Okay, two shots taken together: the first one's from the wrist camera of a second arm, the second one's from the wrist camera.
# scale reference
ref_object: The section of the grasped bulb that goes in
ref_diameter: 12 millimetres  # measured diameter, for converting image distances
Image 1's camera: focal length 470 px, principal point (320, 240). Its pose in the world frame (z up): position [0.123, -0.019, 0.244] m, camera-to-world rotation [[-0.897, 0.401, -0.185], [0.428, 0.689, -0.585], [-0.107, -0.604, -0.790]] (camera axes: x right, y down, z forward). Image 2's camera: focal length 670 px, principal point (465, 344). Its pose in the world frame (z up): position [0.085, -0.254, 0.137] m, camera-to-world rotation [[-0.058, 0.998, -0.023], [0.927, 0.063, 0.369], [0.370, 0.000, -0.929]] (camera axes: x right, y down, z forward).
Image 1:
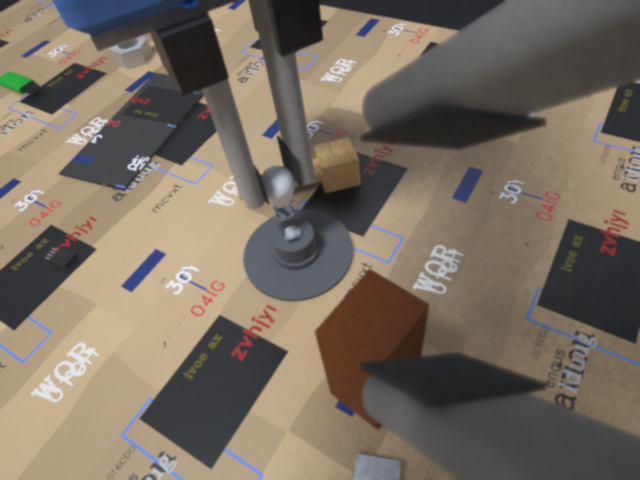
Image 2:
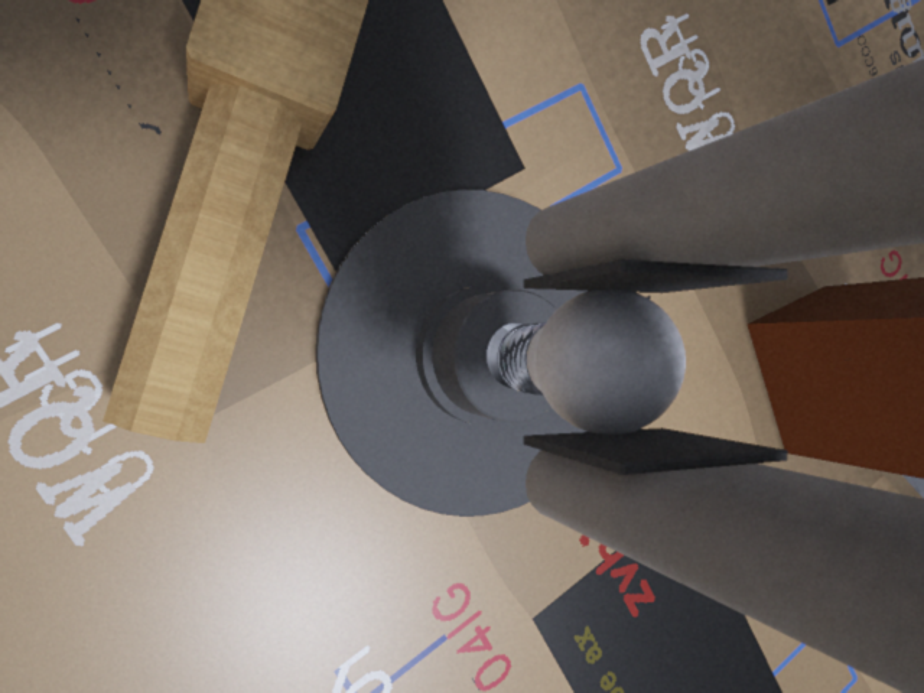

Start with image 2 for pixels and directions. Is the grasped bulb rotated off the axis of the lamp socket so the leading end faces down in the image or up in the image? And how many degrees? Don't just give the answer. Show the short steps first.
Leading end at (527, 358)
30 mm back along its center line: (631, 362)
If it were straight, that would be at (634, 362)
The difference has a component of 0.2 px up in the image
At about 7.83 px/mm, that's 0.2 / 7.83 = 0.0 mm
Its rear end leans asin(0.0 / 30) = 0° that way
Answer: 0 degrees
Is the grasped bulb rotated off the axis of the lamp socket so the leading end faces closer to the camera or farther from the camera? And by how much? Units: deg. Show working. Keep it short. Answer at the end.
Leading end at (527, 358)
30 mm back along its center line: (631, 362)
If it were straight, that would be at (634, 362)
The difference has a component of 2.9 px closer to the camera
At about 6.55 px/mm, that's 2.9 / 6.55 = 0.4 mm
Its rear end leans asin(0.4 / 30) = 1° that way, so its leading end points farther from the camera
Answer: 1 degree farther
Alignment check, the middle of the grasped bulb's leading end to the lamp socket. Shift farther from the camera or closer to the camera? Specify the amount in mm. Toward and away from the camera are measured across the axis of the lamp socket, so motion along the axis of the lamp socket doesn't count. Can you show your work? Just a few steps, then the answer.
Image 2: leading end at (527, 358), lamp socket at (517, 356)
Image 1: leading end at (284, 212), lamp socket at (292, 234)
Let g be the gap along the axis, d the offset away from image 2's camera, and s the offset downward in image 2
s ≈ 0.3 mm
In image 2 it looks 1.7 mm out along the axis: 0.44 g + 0.9 d = 1.7
In image 1 it looks 13.3 mm out along the axis: 0.63 g - 0.75 d - 0.18 s = 13.3
Solving: g = 14.8 mm, d = -5.4 mm
Answer: 5.4 mm farther
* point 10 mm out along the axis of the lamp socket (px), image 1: (290, 223)
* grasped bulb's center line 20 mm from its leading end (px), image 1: (278, 189)
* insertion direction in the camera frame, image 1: [0.11, 0.60, 0.79]
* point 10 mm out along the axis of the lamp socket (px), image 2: (541, 356)
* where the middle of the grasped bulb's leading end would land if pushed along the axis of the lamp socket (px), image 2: (491, 356)
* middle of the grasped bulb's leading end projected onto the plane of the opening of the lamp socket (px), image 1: (288, 228)
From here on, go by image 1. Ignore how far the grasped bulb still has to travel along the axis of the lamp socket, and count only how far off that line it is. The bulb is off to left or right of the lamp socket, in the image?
Left
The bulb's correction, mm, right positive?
1.5 mm
